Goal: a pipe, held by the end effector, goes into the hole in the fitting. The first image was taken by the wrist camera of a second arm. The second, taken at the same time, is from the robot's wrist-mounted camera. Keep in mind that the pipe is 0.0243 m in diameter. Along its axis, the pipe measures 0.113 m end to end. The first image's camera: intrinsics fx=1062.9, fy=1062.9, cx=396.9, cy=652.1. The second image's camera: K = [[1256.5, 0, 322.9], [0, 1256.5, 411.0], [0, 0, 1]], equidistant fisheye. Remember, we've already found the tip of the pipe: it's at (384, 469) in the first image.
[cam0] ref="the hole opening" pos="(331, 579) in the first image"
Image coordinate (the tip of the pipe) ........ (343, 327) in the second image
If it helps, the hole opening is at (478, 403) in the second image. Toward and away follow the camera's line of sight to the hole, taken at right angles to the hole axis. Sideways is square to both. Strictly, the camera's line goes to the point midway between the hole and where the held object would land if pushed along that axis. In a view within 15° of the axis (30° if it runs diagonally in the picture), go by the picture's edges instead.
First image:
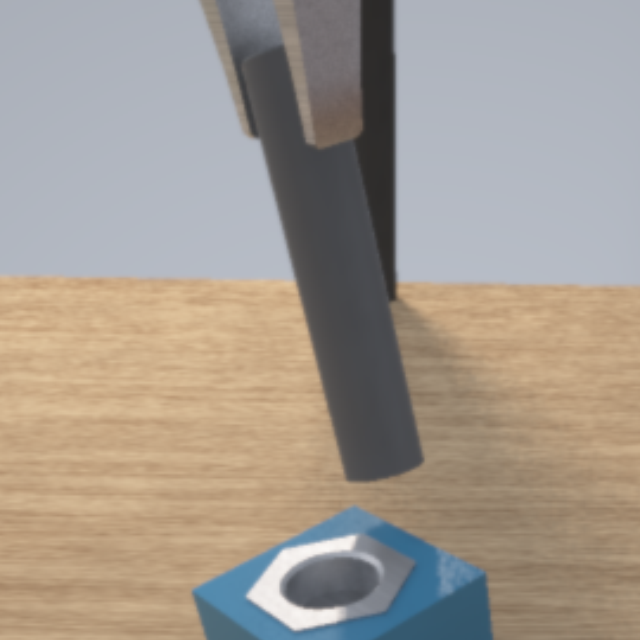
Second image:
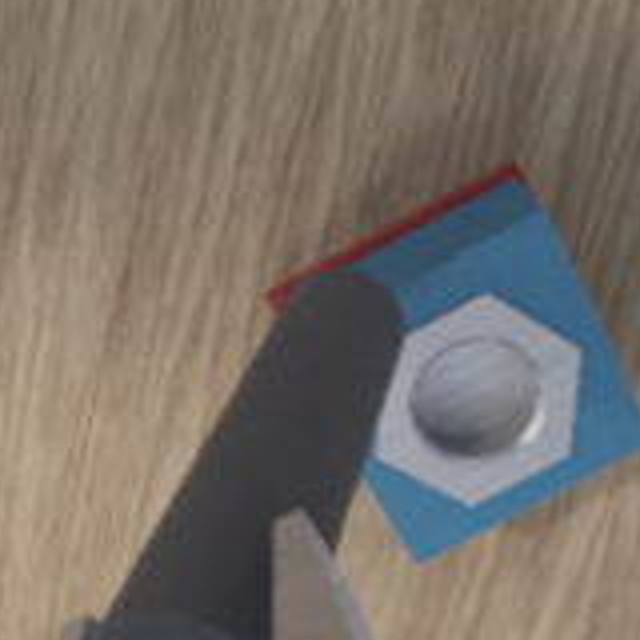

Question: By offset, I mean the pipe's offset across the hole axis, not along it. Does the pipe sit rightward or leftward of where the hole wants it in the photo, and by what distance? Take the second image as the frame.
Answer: Leftward, 20 mm
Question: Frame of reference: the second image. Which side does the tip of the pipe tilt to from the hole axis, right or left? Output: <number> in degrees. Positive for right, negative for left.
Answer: 15
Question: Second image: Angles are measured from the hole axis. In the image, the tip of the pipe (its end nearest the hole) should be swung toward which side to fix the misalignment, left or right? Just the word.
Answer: left
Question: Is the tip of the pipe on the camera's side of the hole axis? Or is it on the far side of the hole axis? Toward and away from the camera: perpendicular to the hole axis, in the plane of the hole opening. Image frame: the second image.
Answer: Camera's side
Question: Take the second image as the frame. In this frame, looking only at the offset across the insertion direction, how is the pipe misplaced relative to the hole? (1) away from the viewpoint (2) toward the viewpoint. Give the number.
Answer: 2
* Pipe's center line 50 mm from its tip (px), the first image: (344, 298)
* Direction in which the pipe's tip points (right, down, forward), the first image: [0.22, 0.90, 0.38]
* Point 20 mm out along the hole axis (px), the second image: (496, 443)
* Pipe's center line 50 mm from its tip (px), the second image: (289, 449)
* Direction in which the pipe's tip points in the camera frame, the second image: [0.18, -0.44, 0.88]
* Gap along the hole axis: 15 mm
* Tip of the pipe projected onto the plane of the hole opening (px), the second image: (337, 303)
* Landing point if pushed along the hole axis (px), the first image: (391, 512)
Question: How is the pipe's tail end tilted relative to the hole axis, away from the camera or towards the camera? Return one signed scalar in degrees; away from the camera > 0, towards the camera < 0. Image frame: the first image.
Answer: 14
